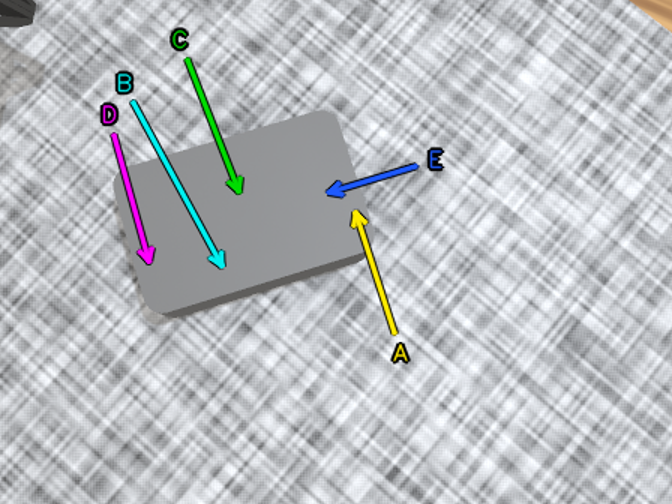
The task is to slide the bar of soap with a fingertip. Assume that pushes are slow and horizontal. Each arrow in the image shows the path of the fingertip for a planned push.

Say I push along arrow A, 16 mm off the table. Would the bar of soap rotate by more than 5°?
Yes.
